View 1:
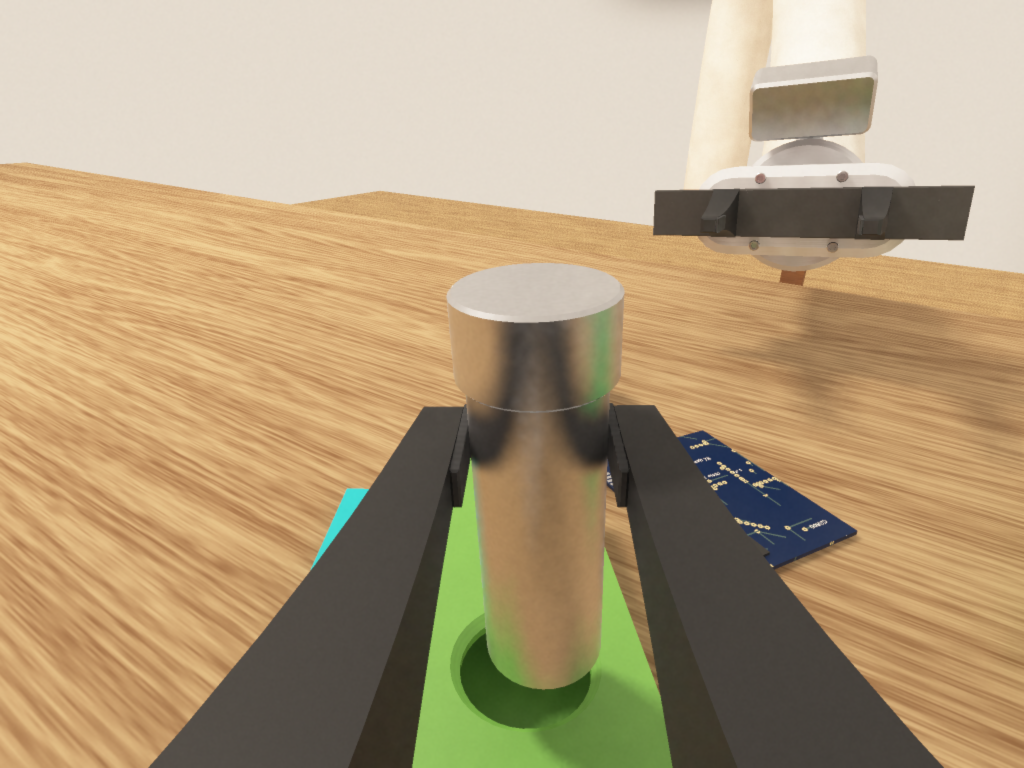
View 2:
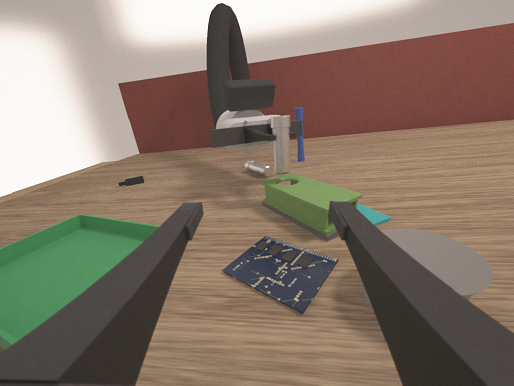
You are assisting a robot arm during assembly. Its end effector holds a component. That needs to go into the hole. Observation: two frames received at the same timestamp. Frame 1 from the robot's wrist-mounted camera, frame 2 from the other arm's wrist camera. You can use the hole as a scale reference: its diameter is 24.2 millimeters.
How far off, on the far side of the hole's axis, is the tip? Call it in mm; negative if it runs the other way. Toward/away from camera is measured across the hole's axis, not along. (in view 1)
-5.5
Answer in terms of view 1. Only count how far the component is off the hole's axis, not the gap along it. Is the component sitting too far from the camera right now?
No
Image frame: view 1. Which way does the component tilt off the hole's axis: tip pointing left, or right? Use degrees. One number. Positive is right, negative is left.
+3.2
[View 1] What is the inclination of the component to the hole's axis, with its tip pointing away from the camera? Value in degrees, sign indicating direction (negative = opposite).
+1.7
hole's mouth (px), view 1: (525,660)
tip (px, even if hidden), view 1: (544,646)
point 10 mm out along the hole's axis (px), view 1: (527,620)
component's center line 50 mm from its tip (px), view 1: (537,380)
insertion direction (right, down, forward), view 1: [-0.02, 0.90, 0.43]
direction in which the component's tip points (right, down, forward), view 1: [0.04, 0.89, 0.45]
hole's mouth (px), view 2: (287,181)
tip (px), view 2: (282,172)
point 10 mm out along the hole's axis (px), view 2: (286,173)
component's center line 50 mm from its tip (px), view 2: (280,128)
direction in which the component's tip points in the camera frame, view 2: [0.07, 0.95, 0.32]
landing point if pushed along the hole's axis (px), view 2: (282,181)
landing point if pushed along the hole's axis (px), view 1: (541,688)
